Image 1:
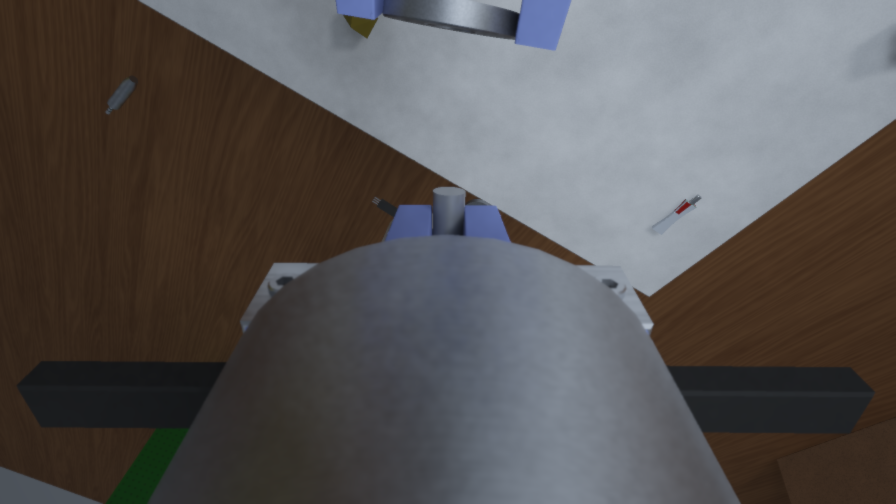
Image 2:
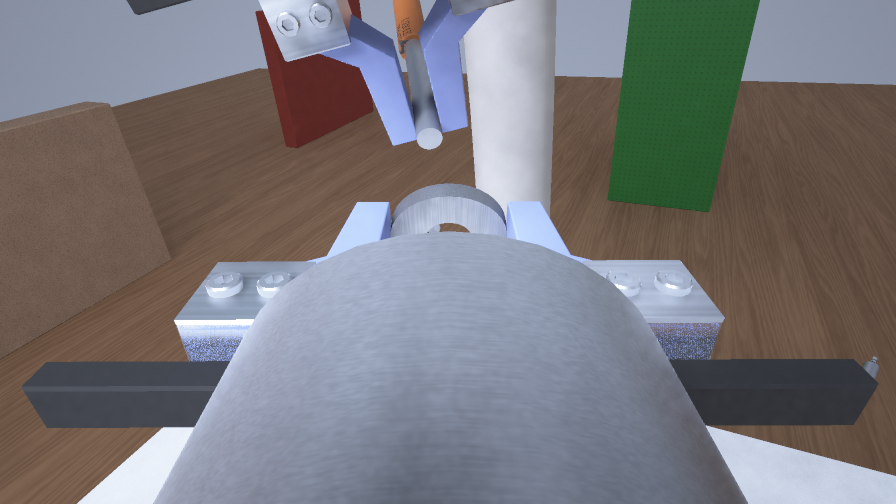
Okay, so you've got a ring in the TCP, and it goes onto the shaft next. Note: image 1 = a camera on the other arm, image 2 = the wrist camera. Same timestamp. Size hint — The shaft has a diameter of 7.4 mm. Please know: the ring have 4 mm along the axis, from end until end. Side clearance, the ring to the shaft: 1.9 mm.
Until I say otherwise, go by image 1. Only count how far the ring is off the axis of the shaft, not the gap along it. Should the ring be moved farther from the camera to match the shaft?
No

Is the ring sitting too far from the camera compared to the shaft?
Yes

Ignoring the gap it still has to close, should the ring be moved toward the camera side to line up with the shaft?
Yes

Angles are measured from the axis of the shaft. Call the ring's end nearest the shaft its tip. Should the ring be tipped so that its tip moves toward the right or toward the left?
Its tip should move toward the right.

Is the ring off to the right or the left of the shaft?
It's off to the left.
